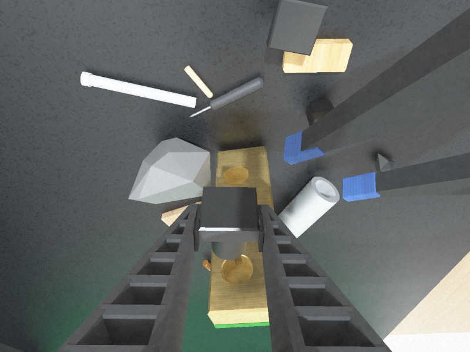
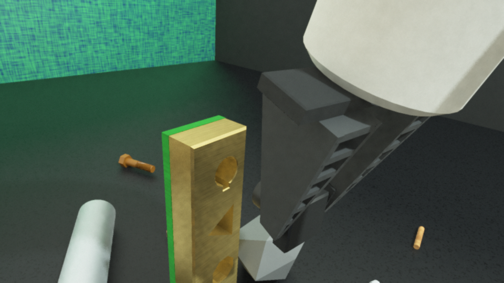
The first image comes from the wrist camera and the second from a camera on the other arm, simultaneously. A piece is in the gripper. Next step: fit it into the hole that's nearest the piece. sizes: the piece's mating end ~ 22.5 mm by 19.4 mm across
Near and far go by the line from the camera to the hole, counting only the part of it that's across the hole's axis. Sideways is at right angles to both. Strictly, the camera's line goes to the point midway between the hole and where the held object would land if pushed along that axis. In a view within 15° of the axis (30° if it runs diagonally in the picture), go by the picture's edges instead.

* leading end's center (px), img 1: [228, 244]
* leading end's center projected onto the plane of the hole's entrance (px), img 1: [236, 269]
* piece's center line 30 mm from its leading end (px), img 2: [303, 219]

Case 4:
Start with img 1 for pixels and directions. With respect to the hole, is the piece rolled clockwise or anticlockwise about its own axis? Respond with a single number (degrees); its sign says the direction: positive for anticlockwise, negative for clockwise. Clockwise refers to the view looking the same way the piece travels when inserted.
0
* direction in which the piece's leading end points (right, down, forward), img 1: [-0.02, 0.72, 0.69]
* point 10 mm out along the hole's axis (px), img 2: [238, 177]
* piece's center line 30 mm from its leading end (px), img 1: [229, 210]
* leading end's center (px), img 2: [264, 190]
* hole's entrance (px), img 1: [236, 268]
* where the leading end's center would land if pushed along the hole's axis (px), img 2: [227, 171]

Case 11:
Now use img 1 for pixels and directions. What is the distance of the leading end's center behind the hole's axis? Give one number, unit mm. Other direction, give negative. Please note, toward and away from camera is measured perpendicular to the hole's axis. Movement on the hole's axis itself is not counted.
-0.1
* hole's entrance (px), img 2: [227, 171]
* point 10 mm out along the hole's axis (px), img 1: [234, 261]

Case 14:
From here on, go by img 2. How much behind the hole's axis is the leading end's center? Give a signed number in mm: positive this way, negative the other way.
0.0

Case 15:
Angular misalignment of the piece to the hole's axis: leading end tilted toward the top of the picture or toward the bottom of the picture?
up

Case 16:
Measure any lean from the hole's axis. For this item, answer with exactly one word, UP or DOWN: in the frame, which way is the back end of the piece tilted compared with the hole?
DOWN
